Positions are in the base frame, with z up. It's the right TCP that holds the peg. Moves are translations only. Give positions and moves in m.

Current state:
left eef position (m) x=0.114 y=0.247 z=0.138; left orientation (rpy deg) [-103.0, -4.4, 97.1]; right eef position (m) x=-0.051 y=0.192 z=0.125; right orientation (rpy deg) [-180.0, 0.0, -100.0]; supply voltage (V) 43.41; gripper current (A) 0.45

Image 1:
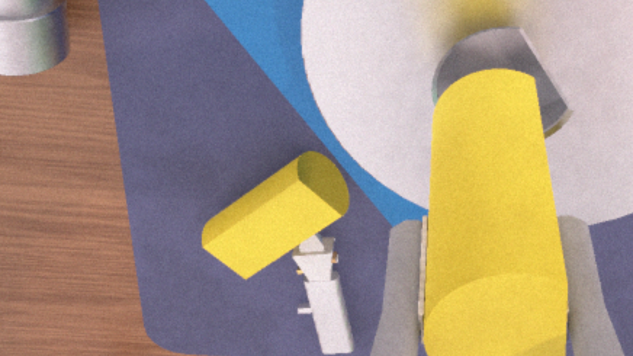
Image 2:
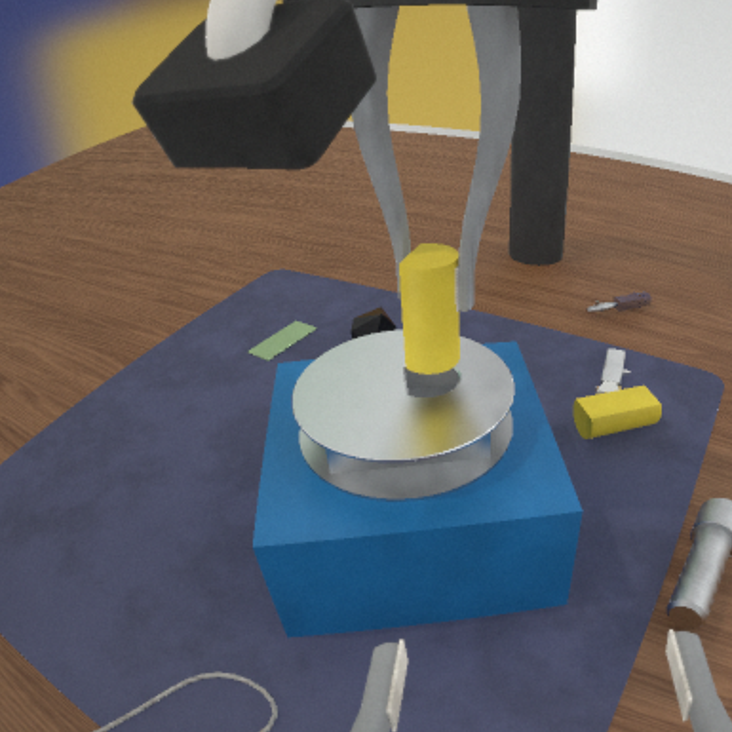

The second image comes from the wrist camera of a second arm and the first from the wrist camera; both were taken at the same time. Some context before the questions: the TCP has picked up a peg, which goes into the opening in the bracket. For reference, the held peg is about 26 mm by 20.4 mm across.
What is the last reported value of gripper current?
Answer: 0.45 A

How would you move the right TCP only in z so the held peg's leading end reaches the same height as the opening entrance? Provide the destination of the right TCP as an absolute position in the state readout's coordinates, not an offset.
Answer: x=-0.051 y=0.192 z=0.114
